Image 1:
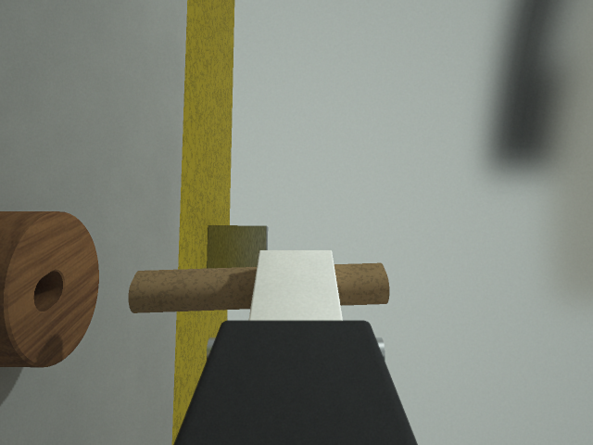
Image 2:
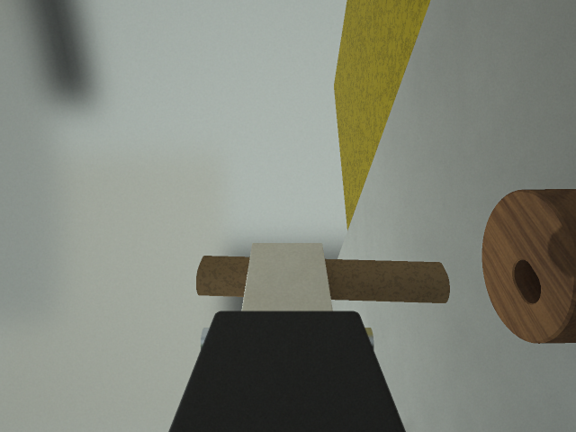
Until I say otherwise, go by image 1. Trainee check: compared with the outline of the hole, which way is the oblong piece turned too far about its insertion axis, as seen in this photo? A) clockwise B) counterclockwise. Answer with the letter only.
B

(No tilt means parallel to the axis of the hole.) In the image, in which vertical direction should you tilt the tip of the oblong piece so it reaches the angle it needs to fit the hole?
Up

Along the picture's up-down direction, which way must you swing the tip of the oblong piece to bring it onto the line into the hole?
Upward

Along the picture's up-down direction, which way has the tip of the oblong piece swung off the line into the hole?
Downward

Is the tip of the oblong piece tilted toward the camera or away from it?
toward

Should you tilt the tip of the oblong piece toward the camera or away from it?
away
